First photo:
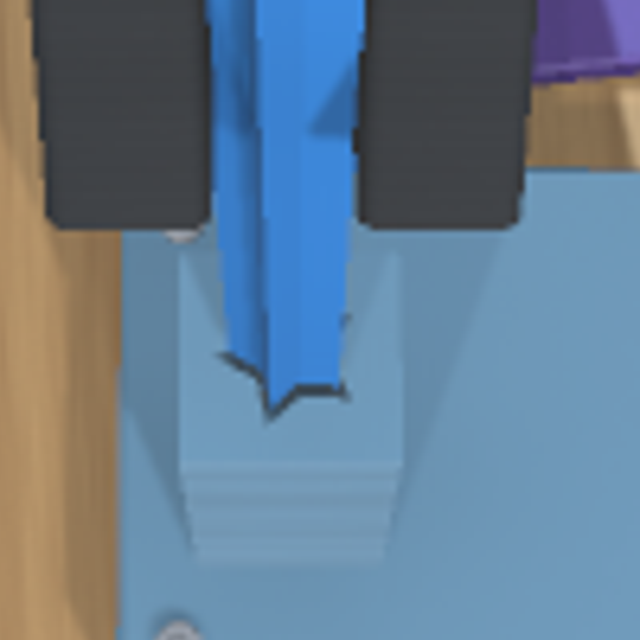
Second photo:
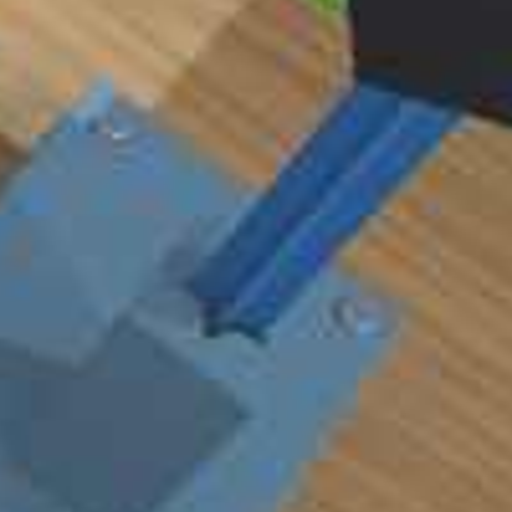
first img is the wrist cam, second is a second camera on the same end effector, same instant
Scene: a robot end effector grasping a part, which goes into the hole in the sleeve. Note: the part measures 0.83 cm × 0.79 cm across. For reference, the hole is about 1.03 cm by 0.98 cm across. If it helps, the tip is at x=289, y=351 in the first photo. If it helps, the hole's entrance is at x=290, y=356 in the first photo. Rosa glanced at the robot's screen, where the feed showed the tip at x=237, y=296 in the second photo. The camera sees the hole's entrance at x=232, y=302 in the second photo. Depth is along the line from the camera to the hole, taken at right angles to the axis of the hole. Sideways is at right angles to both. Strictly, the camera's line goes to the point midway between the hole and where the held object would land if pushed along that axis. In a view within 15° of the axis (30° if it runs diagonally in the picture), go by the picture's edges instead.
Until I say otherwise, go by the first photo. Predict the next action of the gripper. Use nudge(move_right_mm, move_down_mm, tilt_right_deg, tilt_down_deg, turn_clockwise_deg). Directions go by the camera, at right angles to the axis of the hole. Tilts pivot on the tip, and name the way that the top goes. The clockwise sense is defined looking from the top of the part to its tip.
nudge(0.1, 0.0, 0, 0, 0)

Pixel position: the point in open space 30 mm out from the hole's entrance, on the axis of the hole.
x=291, y=230

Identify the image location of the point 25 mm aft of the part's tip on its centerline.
x=288, y=248

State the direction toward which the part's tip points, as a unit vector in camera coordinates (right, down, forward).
[0.00, 0.15, 0.99]

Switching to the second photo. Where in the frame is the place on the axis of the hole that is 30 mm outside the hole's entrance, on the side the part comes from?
x=364, y=148

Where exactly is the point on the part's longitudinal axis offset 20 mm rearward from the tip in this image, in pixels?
x=321, y=198

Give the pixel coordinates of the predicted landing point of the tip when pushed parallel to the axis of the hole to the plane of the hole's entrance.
x=232, y=302

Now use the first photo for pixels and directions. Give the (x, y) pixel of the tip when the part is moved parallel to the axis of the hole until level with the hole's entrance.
x=289, y=356
